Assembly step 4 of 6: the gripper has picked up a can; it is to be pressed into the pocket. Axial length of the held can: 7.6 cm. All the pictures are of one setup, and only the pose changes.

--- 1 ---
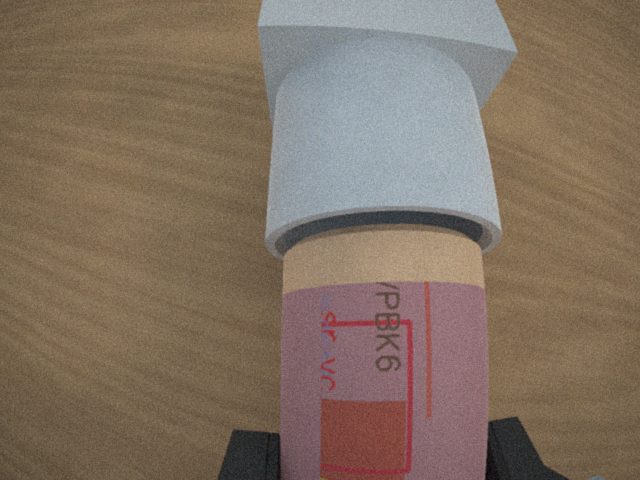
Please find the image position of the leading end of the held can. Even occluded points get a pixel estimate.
[382, 252]

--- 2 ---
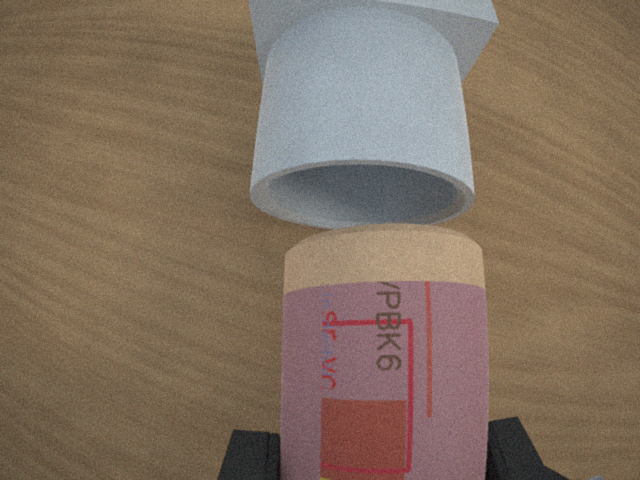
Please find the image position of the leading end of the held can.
[383, 253]

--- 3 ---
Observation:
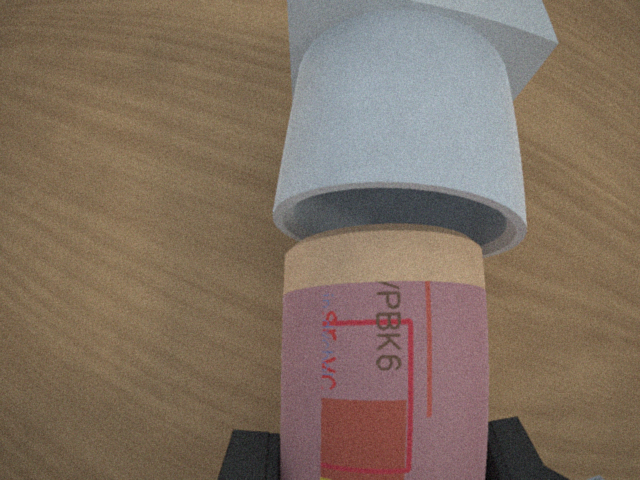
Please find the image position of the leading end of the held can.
[383, 253]

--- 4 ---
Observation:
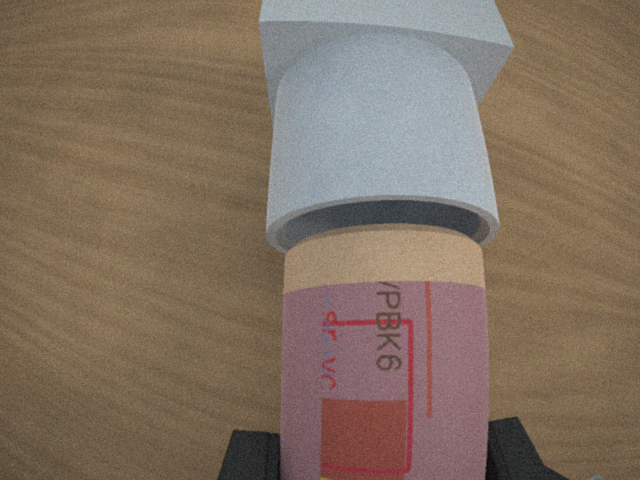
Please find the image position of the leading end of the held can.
[383, 253]
